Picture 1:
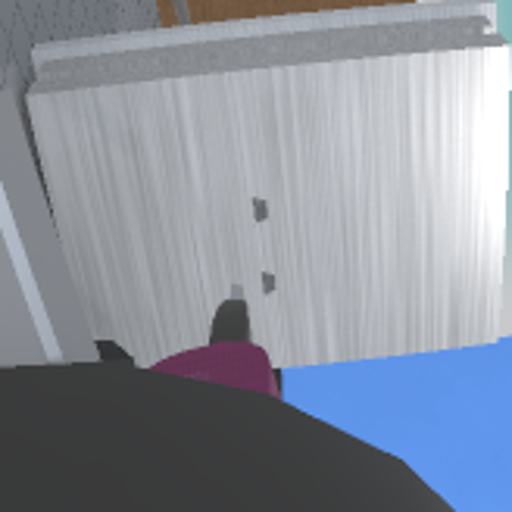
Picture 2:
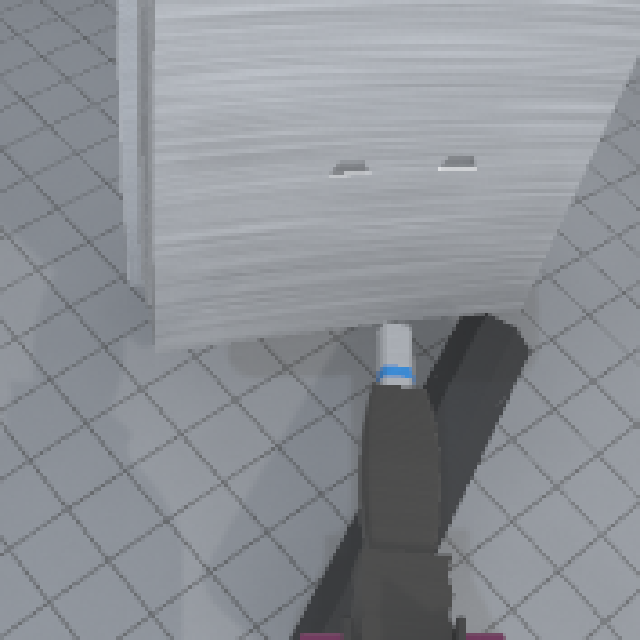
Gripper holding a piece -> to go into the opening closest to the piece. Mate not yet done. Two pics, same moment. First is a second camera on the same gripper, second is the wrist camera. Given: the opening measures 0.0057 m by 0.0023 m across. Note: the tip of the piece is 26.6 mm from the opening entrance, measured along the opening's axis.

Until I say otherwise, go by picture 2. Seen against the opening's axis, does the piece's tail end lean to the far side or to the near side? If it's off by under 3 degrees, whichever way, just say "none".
Near side

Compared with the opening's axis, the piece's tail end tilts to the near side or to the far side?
Near side

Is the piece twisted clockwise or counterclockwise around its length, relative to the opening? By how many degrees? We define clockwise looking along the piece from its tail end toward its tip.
Can't tell exactly from this view: probably between 8.0 degrees clockwise and 21.0 degrees counterclockwise. A closer look or another angle would help.

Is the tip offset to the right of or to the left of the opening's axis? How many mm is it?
Left, 1.6 mm

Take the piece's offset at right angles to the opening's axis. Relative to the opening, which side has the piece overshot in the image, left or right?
Left

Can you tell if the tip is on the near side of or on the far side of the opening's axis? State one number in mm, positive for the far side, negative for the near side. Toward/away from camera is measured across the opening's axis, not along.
4.0

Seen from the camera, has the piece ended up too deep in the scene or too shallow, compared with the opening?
Too deep

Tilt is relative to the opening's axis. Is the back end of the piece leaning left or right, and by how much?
Left, 14.2°

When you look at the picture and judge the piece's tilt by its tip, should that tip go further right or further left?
The tip should go further left.
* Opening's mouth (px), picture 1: [260, 210]
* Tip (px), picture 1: [239, 295]
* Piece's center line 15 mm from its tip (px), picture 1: [235, 332]
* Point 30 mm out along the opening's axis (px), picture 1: [266, 305]
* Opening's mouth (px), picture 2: [350, 168]
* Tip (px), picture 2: [395, 327]
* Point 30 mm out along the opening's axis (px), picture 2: [409, 327]
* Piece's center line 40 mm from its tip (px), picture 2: [401, 605]
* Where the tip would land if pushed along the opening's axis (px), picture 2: [346, 189]
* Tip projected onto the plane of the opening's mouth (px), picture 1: [237, 213]
